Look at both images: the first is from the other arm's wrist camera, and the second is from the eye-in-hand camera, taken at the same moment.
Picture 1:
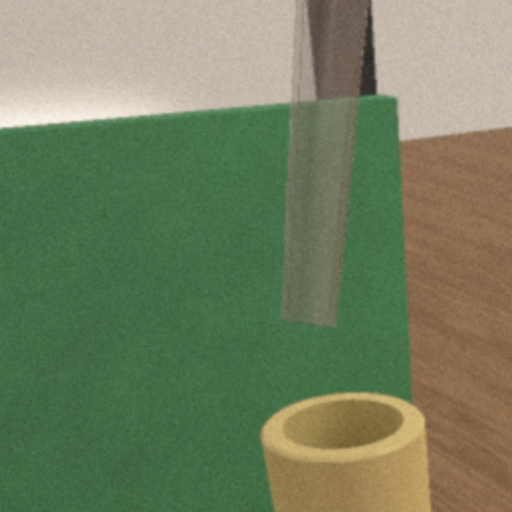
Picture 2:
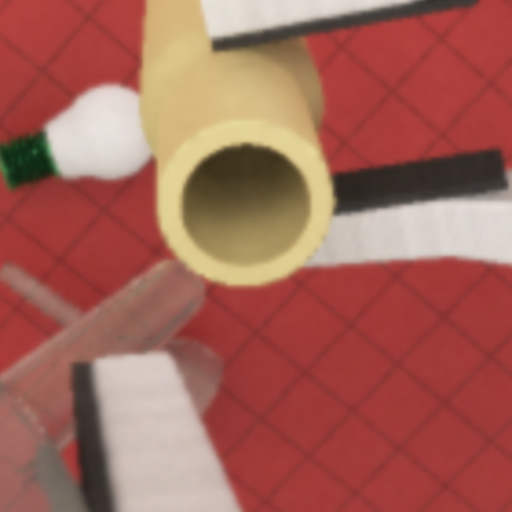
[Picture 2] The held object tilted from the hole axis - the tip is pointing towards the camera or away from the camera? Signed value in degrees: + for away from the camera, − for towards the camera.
7
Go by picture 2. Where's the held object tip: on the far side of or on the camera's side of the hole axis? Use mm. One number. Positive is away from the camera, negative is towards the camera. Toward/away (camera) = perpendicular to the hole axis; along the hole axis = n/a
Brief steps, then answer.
Picture 2: tip at [175, 289], hole at [245, 205]
Picture 1: tip at [308, 323], hole at [343, 422]
Let g be the gap along the axis, d the offset away from picture 2's camera, and s the offset to the right in picture 2
s ≈ -8.3 mm
In picture 2 it looks 7.8 mm out along the axis: 0.34 g + 0.94 d + 0.07 s = 7.8
In picture 1 it looks 12.8 mm out along the axis: 0.91 g + 0.11 d - 0.39 s = 12.8
Solving: g = 9.9 mm, d = 5.3 mm
=> 5.3
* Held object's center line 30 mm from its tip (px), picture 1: [327, 65]
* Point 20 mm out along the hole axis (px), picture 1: [323, 256]
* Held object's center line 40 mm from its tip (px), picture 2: [16, 424]
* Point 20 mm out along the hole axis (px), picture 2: [255, 273]
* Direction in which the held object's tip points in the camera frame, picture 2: [0.36, -0.23, 0.91]
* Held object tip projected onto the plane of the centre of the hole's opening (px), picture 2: [175, 255]
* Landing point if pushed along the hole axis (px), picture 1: [318, 395]
